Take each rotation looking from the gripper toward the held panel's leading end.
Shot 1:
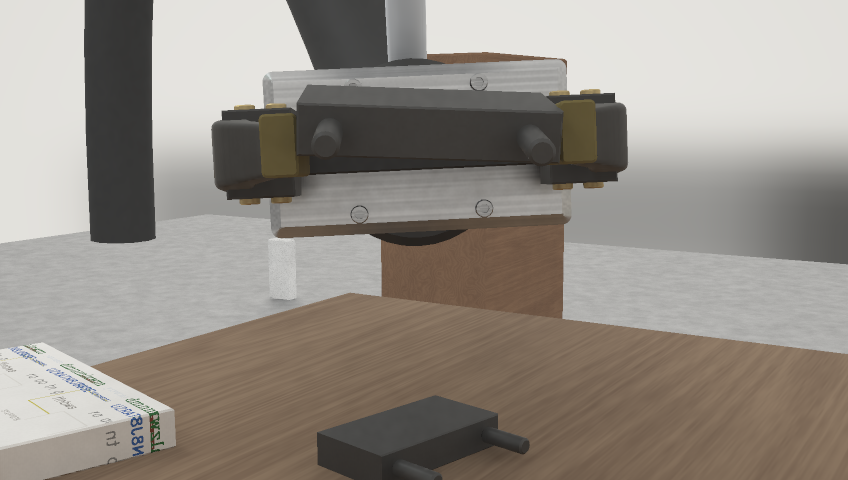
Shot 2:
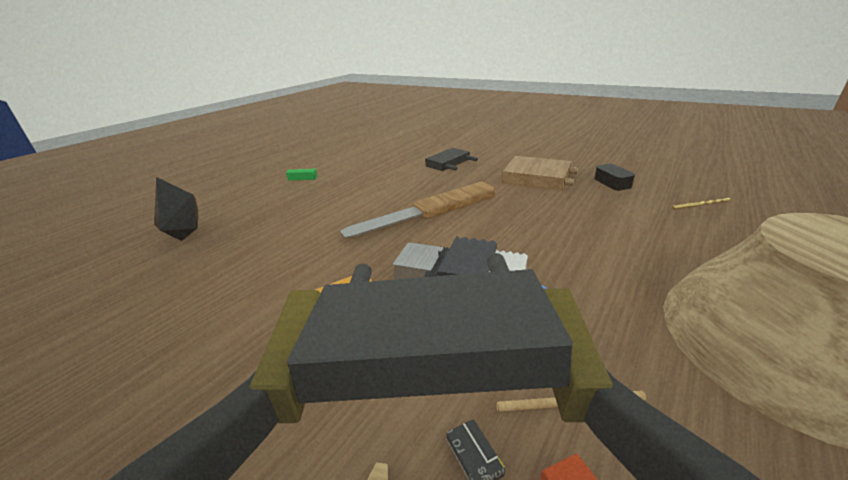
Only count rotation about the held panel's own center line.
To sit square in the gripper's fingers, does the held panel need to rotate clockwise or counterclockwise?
Clockwise
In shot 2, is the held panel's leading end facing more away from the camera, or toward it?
Away
